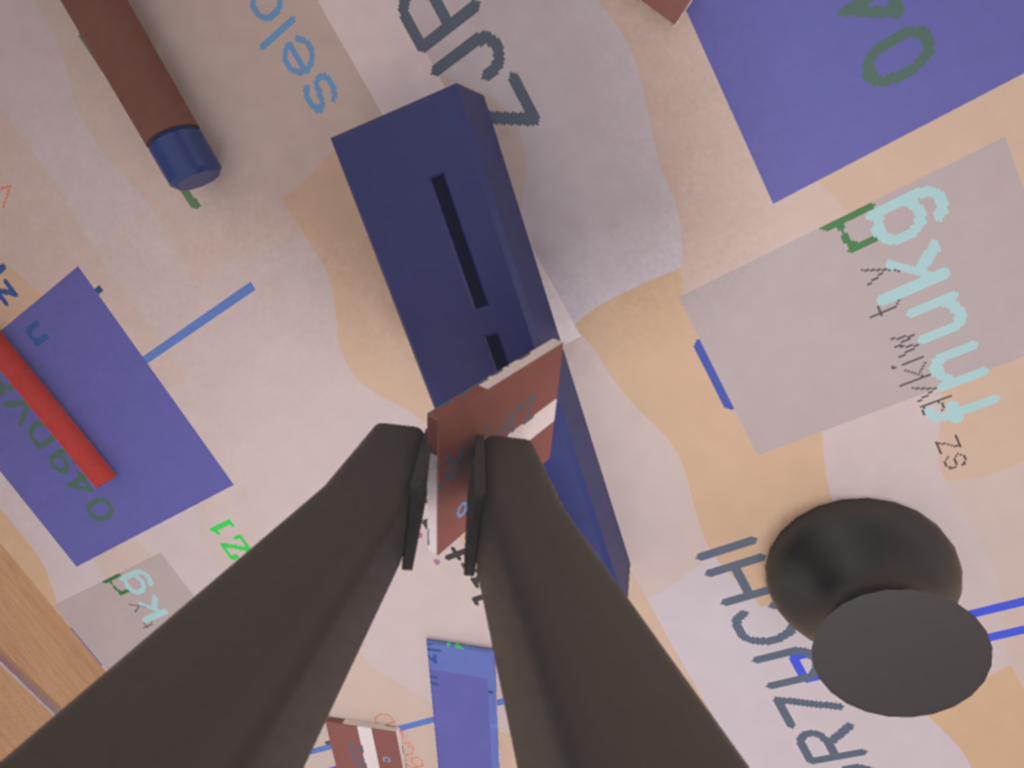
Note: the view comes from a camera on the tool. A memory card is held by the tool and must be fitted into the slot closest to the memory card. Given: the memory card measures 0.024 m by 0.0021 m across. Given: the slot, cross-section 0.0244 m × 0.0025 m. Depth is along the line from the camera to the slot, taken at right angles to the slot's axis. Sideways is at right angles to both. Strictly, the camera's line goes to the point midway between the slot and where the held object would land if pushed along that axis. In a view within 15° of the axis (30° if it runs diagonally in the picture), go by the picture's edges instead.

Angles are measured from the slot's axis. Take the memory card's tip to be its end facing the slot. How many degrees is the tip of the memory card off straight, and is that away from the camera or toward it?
15°, toward the camera

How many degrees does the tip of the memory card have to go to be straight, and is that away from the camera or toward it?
15°, away from the camera

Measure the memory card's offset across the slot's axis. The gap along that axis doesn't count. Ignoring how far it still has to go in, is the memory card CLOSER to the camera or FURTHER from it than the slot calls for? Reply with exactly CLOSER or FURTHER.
CLOSER

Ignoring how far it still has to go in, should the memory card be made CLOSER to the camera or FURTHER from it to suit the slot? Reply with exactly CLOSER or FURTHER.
FURTHER

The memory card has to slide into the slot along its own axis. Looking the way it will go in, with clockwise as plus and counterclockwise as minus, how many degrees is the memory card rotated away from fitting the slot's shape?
+26°

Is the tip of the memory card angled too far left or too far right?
Too far right

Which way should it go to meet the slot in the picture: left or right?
Left

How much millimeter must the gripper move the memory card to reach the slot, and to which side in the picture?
7 mm to the left
